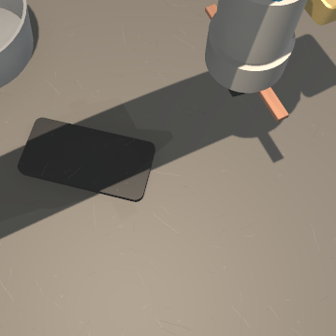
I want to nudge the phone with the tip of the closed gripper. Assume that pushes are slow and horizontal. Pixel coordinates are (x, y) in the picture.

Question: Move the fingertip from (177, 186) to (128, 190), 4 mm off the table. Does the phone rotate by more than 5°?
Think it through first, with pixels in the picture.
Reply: In the picture, it goes mostly left.
The center of mass is at (87, 158).
The push's line passes below the center of mass.
Pushing left, below the center of mass, turns it clockwise.
Answer: Yes
